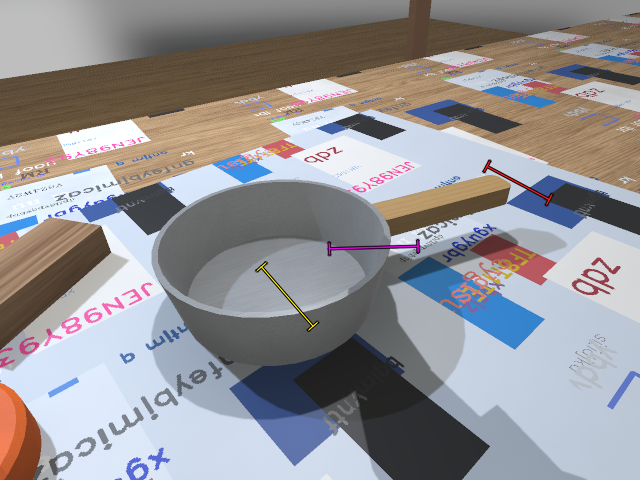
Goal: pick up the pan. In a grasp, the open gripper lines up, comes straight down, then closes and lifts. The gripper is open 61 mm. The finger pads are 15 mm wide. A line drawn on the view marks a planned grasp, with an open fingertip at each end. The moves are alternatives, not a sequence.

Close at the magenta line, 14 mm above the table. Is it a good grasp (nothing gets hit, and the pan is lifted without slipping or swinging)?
No

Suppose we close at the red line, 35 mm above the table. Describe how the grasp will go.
The fingers miss it, and close on air.
